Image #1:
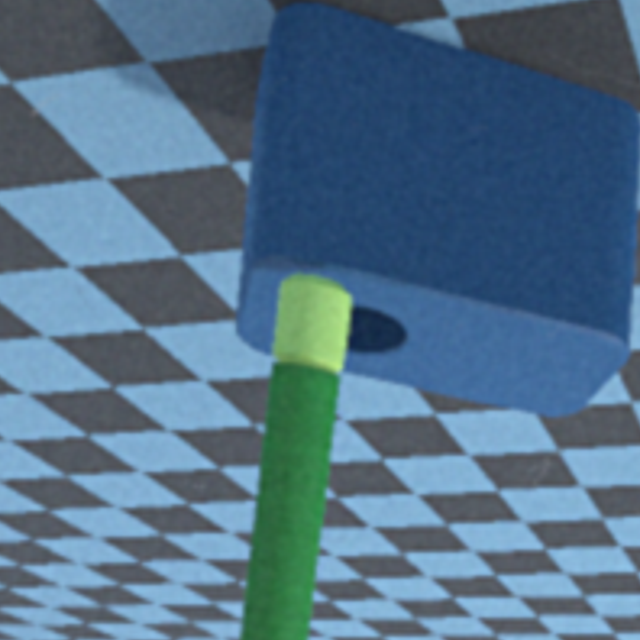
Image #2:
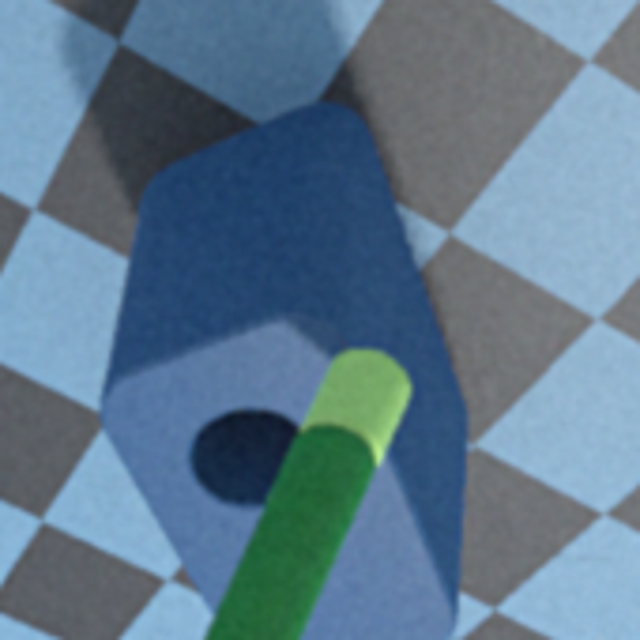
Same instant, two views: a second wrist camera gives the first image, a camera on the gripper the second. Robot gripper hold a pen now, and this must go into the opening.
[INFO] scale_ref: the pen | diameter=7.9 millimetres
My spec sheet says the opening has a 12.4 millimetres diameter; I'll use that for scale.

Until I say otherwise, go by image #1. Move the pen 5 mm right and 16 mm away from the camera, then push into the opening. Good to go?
Not yet. Tilt the pen's tail end 2° right and 16° towards the camera, pivoting on its leading end. Then make that move, and push it straight in.
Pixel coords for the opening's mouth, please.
(357, 331)
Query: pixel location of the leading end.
(317, 282)
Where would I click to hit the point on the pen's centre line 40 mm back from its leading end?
(274, 635)
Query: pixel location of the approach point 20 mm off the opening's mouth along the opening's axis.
(344, 483)
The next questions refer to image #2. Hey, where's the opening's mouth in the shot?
(250, 460)
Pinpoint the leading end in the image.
(371, 375)
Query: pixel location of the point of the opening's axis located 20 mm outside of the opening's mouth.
(229, 608)
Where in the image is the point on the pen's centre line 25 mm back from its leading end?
(274, 590)
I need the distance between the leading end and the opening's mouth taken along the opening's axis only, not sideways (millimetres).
3 mm
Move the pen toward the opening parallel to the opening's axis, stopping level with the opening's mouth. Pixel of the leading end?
(374, 351)
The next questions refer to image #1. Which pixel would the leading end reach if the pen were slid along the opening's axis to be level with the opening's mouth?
(319, 255)
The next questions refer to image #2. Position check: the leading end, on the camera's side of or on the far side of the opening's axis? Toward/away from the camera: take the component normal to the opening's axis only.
camera's side
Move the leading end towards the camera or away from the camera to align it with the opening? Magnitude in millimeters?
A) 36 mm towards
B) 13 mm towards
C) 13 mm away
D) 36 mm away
C
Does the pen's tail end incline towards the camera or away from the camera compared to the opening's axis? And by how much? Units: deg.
away, 7°
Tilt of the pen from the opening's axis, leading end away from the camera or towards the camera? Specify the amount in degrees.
towards, 7°
